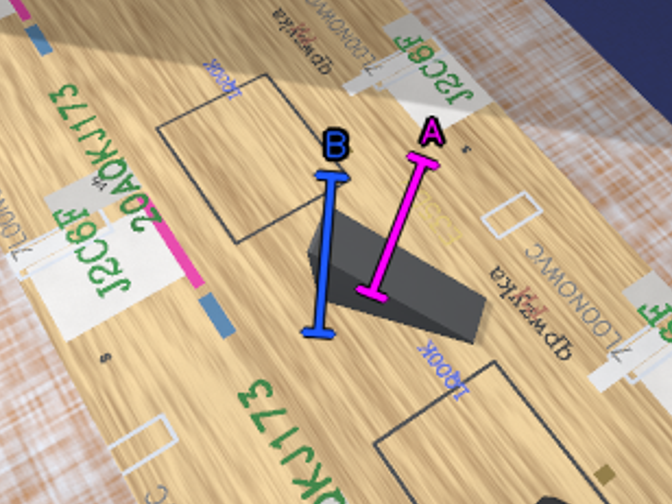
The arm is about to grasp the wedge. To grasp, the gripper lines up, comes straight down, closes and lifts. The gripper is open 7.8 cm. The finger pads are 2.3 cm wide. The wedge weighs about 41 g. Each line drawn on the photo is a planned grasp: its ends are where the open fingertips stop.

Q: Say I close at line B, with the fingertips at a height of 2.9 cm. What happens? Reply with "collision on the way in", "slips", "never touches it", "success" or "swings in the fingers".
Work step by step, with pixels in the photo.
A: Open fingertips: (318, 333) and (331, 176)
Way in: clear.
The fingers overlap it by 1.7 cm from their tips.
Width at the pads: 2.6 cm
Once gripped, the pads press on it about 5° from head-on.
Weight: about 41 g
Center of mass: (379, 278), 2.2 cm horizontally from the middle of where it's gripped
The pads can hold that.
Answer: success
